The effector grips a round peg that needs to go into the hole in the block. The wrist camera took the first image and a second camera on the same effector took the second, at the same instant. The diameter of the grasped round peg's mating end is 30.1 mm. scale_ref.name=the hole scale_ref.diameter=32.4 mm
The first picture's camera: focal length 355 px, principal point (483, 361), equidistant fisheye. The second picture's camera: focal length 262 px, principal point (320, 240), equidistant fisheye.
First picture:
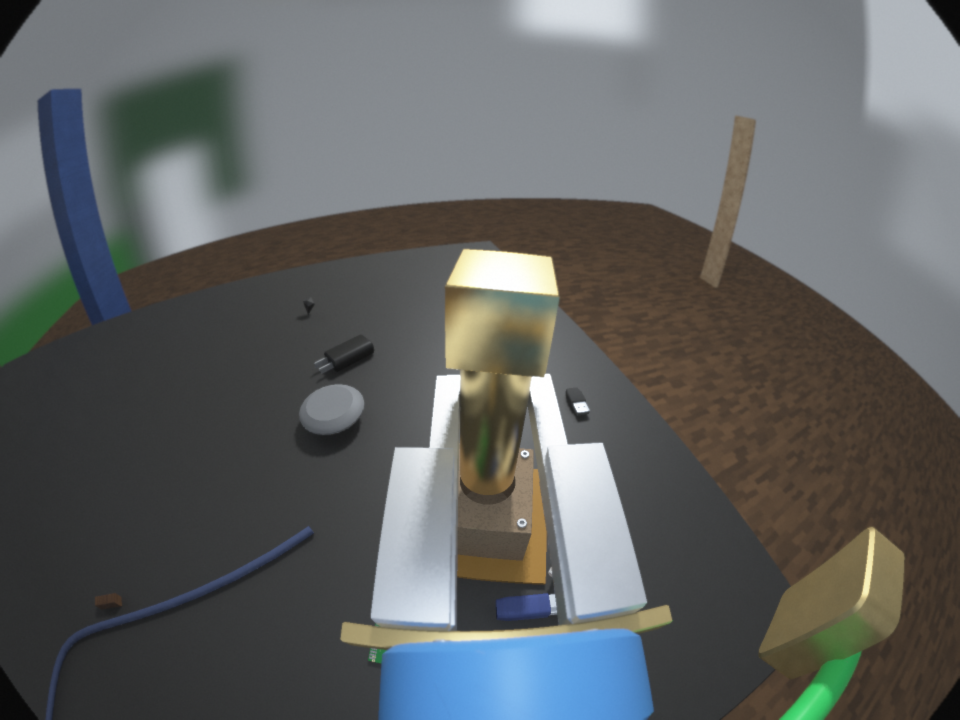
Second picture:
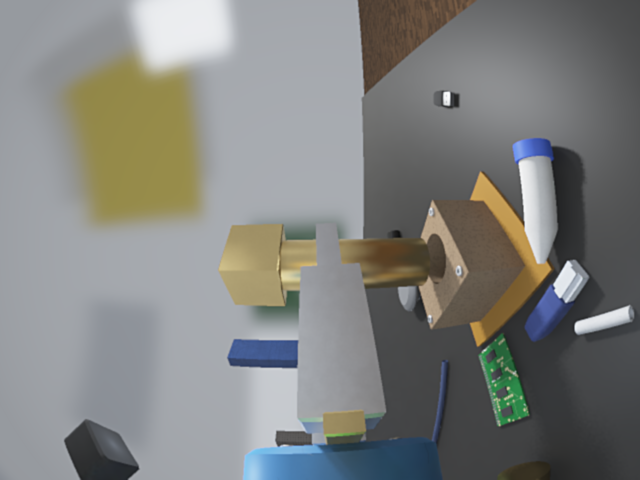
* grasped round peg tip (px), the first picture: (487, 472)
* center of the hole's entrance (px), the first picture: (487, 480)
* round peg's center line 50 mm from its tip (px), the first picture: (493, 408)
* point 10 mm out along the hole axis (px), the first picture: (488, 471)
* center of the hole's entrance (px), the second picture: (434, 258)
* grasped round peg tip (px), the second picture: (420, 261)
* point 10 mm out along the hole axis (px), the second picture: (420, 259)
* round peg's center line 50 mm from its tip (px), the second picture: (341, 264)
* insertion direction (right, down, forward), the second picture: [1.00, -0.04, 0.00]
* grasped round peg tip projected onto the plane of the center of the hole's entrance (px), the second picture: (435, 260)
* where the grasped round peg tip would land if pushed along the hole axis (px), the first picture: (486, 482)

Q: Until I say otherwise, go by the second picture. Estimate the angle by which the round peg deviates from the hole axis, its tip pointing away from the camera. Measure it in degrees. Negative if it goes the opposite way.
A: 1

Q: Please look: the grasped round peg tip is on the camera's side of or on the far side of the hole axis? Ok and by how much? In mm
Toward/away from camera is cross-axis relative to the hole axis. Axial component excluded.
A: camera's side, 0.5 mm

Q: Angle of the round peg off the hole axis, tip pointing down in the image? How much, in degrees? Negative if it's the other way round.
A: 1

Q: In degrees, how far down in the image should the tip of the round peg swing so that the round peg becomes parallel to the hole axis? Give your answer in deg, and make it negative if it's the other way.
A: -1
